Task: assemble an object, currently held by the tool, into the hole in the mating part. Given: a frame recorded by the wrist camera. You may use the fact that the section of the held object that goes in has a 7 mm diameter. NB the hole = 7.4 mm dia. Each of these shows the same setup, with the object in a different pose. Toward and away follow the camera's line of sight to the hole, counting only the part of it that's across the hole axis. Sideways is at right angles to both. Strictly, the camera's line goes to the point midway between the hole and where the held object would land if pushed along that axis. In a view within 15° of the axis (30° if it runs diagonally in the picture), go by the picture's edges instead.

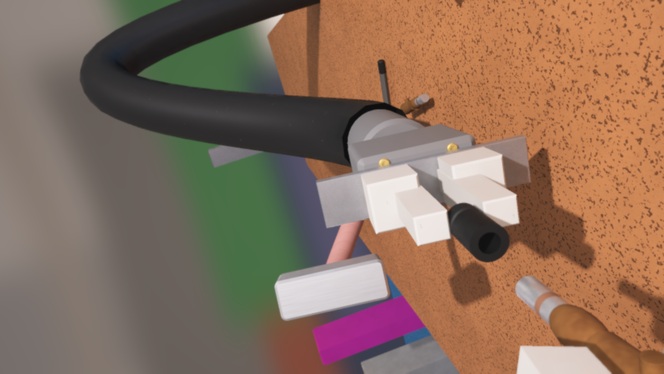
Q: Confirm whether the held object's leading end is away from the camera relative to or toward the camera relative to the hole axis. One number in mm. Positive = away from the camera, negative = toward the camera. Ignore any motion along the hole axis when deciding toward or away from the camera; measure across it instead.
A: 3.3
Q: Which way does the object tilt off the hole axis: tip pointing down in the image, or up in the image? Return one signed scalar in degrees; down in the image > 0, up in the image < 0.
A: 2
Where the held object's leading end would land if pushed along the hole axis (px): (491,254)

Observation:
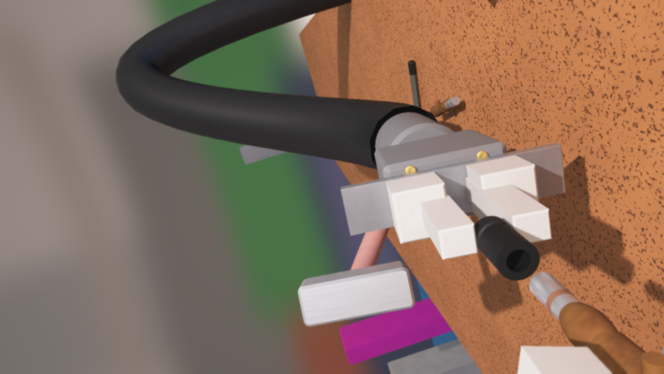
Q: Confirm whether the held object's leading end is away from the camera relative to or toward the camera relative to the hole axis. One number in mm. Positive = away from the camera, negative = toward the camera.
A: 0.0
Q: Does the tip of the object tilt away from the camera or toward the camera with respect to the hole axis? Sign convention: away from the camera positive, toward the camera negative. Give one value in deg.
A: 0
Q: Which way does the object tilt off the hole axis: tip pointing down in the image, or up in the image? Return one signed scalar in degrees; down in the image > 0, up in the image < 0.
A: 0
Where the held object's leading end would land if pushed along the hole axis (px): (518,260)
